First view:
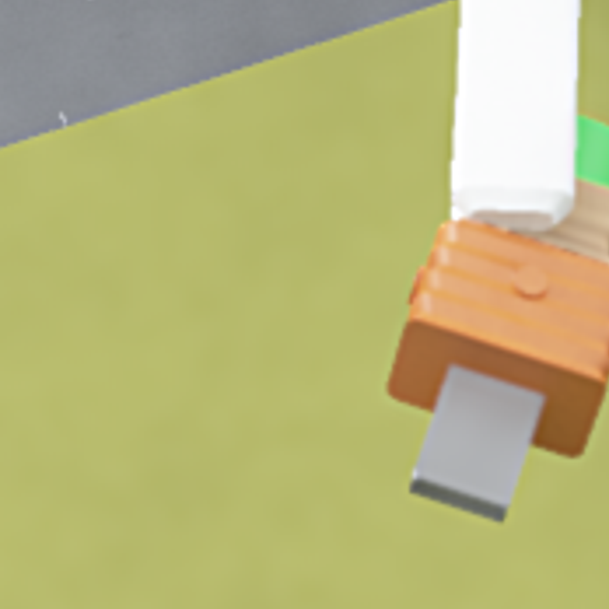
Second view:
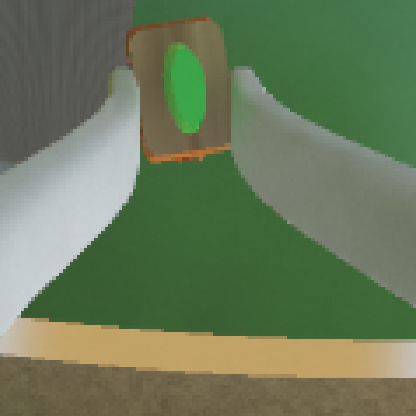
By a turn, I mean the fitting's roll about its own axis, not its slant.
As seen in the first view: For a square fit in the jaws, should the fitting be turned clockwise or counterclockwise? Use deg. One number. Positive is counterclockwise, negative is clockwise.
10

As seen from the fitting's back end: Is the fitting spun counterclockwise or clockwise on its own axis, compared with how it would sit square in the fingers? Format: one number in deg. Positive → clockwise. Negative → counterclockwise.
-10

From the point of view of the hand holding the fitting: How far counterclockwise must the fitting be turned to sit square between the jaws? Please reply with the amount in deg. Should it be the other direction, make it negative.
-10
